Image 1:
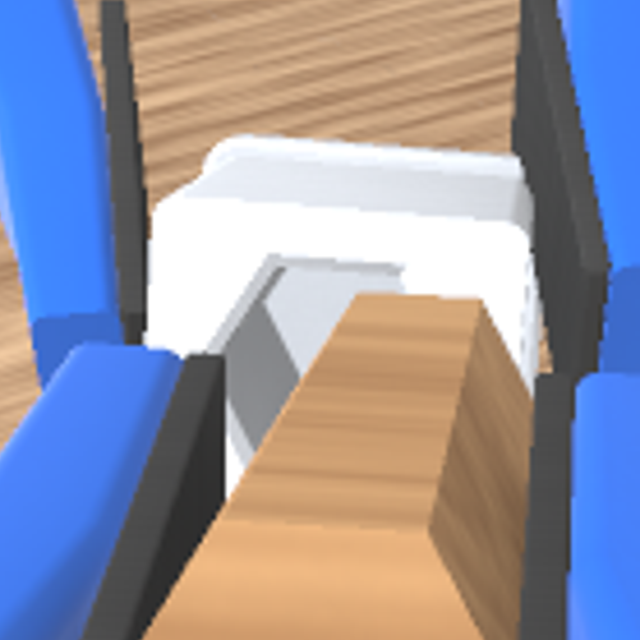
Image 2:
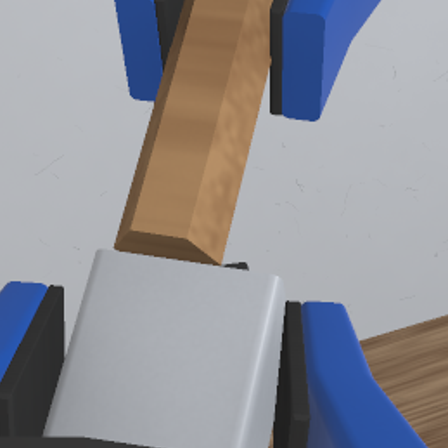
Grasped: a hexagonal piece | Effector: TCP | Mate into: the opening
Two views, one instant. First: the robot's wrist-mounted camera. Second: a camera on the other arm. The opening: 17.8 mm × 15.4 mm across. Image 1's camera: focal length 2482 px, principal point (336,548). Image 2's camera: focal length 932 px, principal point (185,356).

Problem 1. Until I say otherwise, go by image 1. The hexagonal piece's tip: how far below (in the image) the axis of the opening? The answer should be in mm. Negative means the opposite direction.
+0.6
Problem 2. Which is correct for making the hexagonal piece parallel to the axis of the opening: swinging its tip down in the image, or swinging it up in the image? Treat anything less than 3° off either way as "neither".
neither
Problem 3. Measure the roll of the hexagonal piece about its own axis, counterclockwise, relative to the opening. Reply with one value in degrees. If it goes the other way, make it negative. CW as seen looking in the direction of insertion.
+1
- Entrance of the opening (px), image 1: (329,378)
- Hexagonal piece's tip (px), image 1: (414,400)
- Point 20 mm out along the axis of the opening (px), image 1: (301,429)
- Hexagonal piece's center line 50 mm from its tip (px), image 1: (356,574)
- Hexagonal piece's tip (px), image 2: (166,256)
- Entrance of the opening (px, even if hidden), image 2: (198,296)
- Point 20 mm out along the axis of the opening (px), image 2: (227,180)
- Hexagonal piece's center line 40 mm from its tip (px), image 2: (223,41)
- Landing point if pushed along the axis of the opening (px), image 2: (157,290)
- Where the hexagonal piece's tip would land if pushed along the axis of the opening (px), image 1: (418,387)
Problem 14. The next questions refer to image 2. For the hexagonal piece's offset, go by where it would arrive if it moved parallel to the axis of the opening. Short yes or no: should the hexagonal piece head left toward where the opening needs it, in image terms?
No
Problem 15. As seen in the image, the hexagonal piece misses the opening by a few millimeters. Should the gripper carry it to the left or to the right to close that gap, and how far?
To the right, 6.3 mm
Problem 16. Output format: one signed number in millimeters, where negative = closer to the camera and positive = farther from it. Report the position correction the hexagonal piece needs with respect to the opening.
-1.9
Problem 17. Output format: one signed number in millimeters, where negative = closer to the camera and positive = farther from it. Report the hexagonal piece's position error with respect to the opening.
1.9
